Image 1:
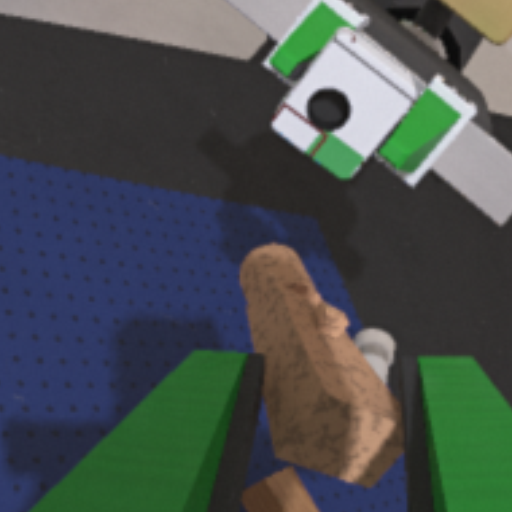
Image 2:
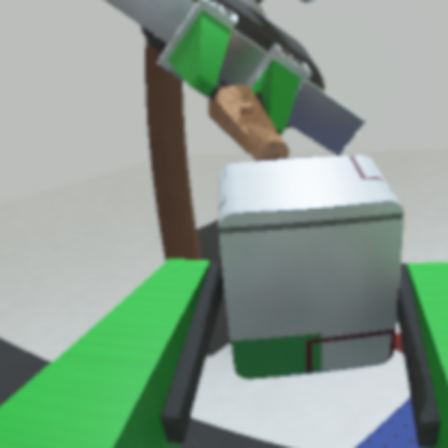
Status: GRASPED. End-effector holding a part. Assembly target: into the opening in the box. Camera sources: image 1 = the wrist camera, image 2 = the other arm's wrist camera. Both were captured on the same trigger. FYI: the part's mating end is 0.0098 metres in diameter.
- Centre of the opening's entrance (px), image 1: (328, 109)
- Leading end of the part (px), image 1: (270, 271)
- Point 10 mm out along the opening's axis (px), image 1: (326, 120)
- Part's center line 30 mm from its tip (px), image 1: (325, 393)
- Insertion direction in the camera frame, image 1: [0.01, -0.28, 0.96]
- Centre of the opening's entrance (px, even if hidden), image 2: (315, 251)
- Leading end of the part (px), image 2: (274, 156)
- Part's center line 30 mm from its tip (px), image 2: (237, 111)
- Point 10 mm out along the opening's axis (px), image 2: (307, 222)
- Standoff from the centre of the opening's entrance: 67.7 mm
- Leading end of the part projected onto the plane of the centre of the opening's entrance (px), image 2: (310, 303)
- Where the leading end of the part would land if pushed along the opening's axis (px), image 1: (305, 145)

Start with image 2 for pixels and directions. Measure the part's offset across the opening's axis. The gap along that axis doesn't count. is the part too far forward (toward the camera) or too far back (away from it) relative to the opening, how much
too far back, 10.1 mm

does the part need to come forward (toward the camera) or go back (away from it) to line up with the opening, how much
forward, 10.1 mm

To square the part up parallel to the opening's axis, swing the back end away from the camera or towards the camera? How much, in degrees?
Away, 12.4 deg

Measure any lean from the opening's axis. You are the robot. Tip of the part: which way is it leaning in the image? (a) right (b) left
a
